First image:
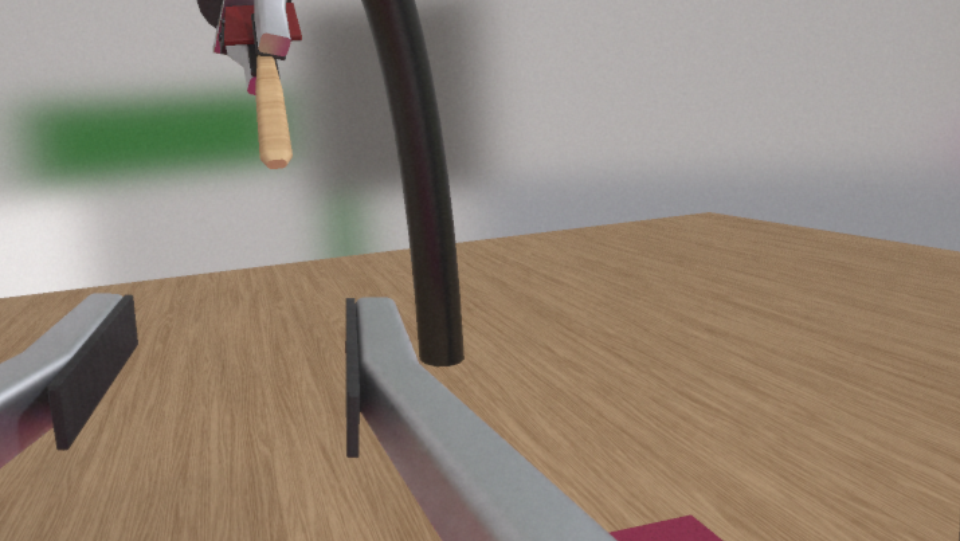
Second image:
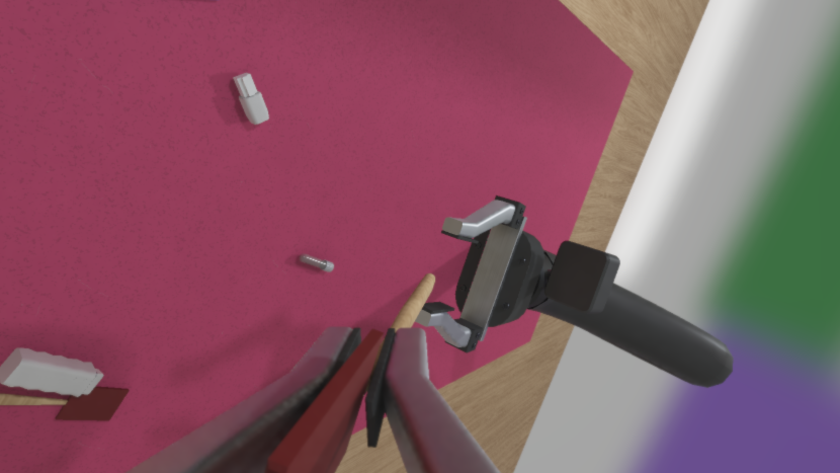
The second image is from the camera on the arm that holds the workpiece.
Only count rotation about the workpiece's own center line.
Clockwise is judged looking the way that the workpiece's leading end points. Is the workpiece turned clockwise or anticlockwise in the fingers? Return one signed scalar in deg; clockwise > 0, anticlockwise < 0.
18

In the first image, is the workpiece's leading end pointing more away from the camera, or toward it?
toward

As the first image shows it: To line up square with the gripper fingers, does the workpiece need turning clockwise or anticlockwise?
clockwise
